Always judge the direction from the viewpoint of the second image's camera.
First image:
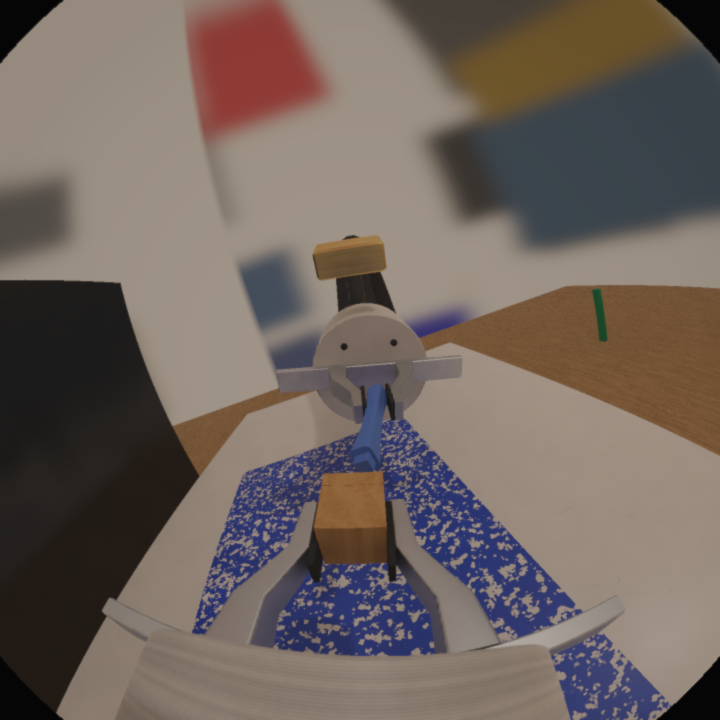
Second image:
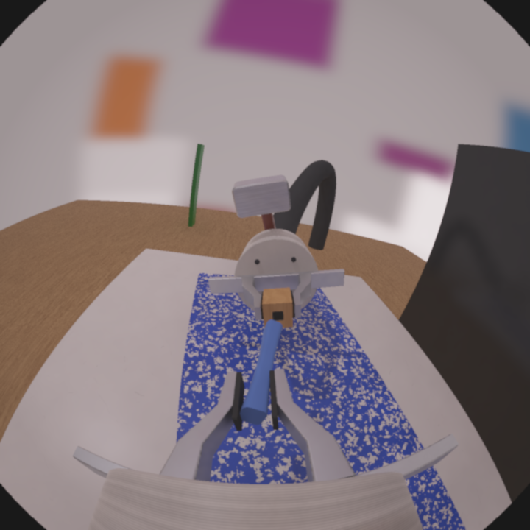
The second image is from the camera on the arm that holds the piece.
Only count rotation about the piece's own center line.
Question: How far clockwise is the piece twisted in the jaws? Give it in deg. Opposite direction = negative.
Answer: +23
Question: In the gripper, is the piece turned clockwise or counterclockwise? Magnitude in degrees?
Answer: 23 degrees clockwise
